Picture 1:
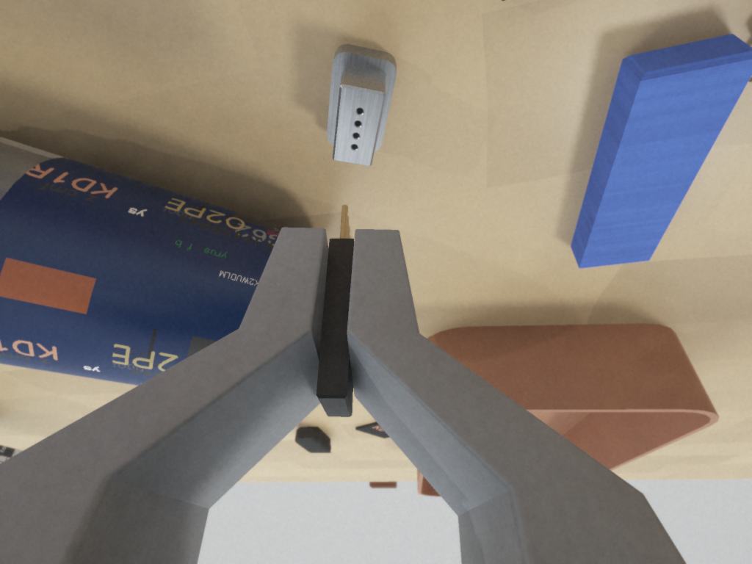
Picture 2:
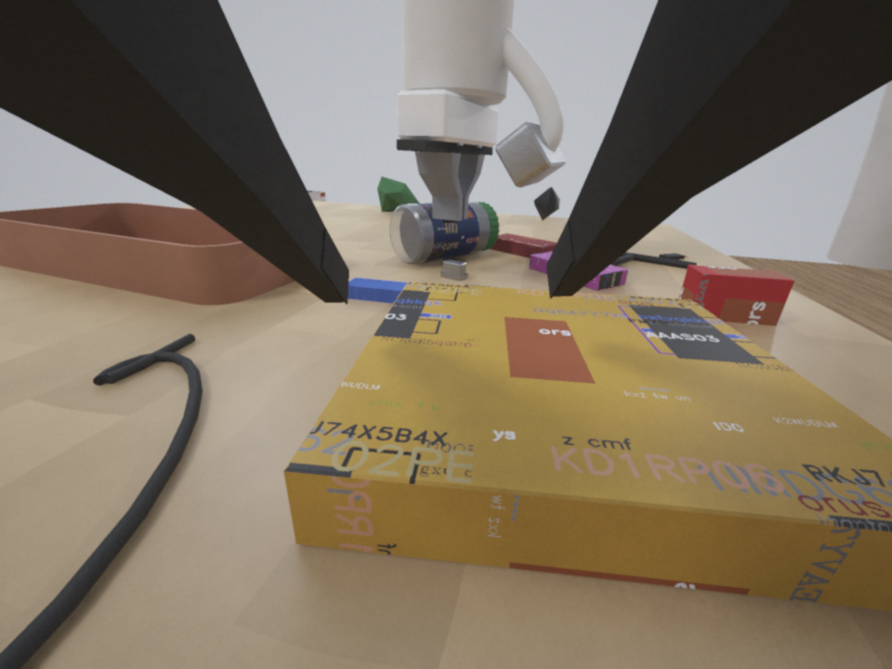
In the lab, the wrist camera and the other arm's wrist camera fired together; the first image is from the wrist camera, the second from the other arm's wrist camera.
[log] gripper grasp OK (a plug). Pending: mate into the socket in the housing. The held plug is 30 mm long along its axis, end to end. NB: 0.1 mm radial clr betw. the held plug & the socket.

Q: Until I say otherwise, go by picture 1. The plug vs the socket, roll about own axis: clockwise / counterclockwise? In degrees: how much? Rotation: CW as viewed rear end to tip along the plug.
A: counterclockwise, 10°
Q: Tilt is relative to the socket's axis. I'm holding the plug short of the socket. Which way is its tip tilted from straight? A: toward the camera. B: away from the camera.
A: A
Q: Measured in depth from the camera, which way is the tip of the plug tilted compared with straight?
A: Toward the camera
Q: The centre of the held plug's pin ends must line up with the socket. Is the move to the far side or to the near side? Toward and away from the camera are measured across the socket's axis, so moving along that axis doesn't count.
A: near side
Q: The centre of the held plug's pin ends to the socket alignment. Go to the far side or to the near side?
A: near side
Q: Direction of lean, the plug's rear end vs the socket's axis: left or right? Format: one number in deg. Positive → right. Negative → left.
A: 2
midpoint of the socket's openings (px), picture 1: (357, 130)
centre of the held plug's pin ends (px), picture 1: (346, 222)
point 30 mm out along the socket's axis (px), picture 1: (345, 245)
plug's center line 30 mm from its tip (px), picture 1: (336, 406)
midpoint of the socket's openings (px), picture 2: (454, 262)
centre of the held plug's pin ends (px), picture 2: (451, 232)
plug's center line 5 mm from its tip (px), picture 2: (451, 225)
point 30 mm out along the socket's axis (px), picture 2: (456, 221)
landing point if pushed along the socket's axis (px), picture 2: (450, 261)
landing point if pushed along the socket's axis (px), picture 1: (354, 148)
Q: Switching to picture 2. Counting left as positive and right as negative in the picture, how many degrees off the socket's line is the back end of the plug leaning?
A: 6°
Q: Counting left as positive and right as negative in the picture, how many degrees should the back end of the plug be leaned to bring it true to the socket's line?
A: -6°
